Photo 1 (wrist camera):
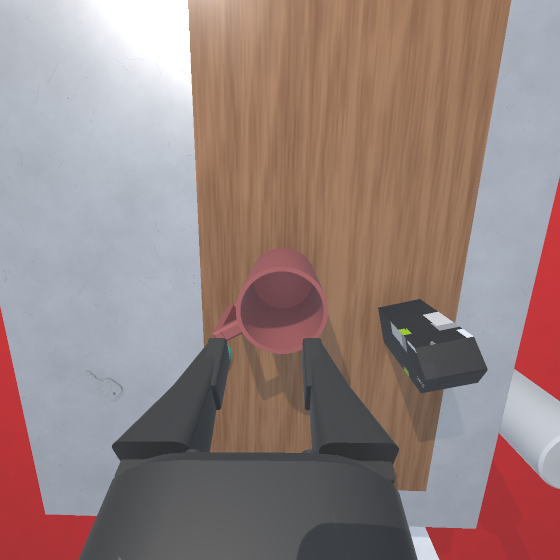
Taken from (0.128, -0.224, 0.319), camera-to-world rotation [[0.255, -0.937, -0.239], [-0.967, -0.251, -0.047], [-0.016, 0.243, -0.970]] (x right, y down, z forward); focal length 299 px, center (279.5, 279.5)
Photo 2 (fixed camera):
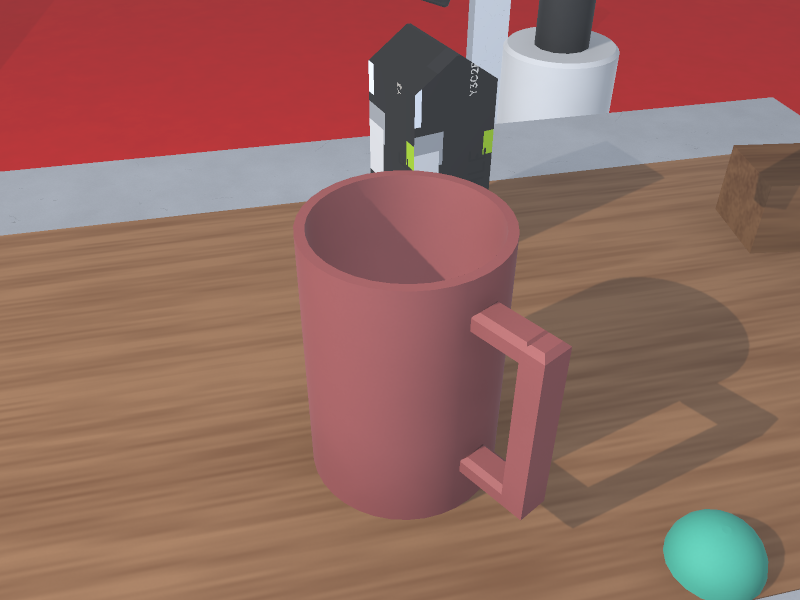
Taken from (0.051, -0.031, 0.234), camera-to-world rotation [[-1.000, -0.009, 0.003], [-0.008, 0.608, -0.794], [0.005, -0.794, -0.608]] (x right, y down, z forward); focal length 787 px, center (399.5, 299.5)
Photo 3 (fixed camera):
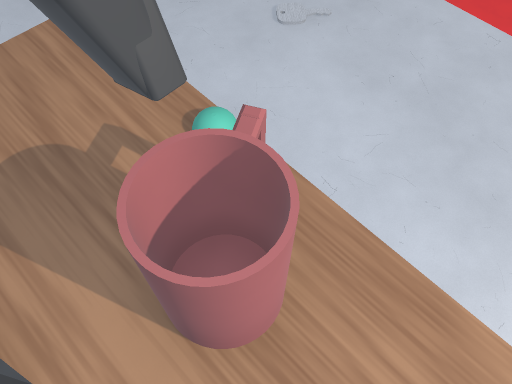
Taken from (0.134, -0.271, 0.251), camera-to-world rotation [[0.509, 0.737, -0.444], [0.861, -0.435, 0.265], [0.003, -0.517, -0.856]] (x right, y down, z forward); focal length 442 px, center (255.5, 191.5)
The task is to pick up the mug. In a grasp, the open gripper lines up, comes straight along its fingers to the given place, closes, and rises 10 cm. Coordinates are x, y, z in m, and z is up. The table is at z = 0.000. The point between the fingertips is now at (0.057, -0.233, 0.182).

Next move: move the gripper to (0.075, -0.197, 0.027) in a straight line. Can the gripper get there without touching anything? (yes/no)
no
